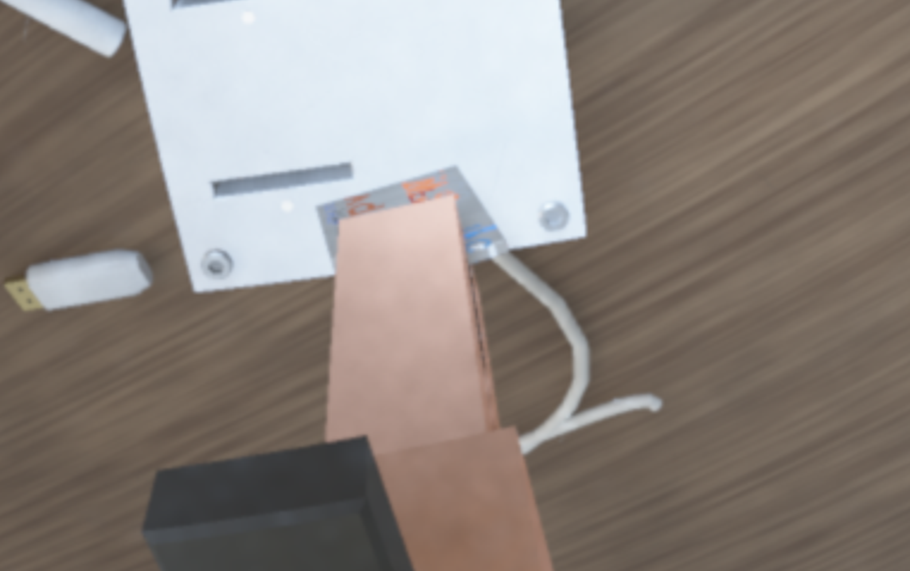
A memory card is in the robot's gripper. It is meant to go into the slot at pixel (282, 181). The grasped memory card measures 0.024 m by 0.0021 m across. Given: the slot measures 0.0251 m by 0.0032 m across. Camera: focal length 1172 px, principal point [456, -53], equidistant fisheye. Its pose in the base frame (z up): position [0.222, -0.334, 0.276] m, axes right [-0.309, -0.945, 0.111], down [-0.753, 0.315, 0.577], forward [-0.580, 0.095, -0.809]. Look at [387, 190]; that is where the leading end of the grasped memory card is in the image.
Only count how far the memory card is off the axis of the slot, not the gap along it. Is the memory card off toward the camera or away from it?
toward
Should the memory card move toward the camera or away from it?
away
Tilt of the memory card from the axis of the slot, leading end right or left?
Left
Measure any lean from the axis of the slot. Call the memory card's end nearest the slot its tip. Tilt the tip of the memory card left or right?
Right
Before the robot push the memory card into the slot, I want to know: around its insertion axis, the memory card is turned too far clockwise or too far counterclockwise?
Too far counterclockwise
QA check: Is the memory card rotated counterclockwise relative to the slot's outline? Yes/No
Yes
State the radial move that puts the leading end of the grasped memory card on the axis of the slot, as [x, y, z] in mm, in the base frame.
[2.3, 18.8, 0.7]
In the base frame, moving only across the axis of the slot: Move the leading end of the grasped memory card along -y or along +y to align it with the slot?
+y
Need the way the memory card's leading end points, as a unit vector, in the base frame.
[-0.38, 0.25, -0.89]
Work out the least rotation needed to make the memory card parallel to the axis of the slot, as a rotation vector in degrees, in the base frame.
[-9, -1, 4]
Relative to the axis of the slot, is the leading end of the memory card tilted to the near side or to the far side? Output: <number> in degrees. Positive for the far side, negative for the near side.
5
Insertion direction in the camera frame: [-0.06, -0.23, 0.97]
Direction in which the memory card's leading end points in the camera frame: [-0.22, -0.16, 0.96]
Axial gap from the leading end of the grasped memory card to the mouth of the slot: 14 mm
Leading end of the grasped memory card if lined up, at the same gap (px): [276, 216]
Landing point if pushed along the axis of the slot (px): [386, 156]
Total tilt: 10 degrees
